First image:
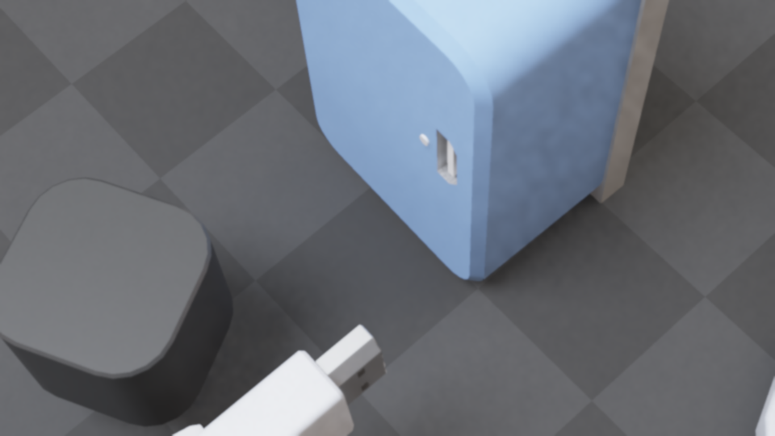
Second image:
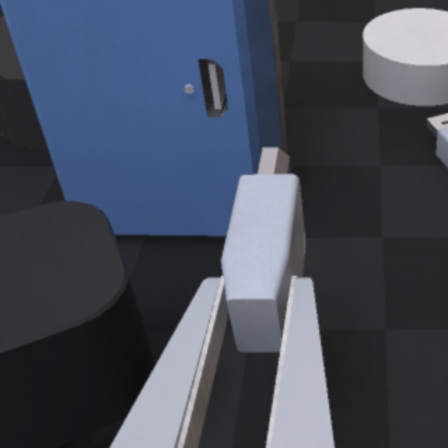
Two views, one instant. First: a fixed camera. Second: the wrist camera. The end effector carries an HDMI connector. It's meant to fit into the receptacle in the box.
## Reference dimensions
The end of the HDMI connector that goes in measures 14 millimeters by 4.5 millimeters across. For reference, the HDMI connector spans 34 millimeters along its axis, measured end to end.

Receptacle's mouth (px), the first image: [446, 160]
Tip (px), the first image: [375, 350]
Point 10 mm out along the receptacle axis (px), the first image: [399, 197]
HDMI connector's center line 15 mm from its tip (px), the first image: [298, 415]
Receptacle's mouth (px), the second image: [214, 89]
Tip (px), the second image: [279, 177]
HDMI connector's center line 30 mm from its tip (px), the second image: [259, 305]
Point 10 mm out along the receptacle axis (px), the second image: [205, 115]
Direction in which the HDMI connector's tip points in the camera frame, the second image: [-0.01, -0.65, 0.76]
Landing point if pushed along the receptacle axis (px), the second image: [295, 91]
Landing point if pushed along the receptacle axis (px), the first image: [519, 234]
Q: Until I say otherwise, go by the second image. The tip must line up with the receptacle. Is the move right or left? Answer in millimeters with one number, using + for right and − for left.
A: -16.4
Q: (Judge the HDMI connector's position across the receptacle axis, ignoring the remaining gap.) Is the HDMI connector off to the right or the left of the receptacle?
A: It's off to the right.
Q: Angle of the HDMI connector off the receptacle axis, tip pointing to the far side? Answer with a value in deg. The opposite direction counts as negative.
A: -1
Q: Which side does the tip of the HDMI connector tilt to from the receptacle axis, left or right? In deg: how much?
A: Left, 1 deg
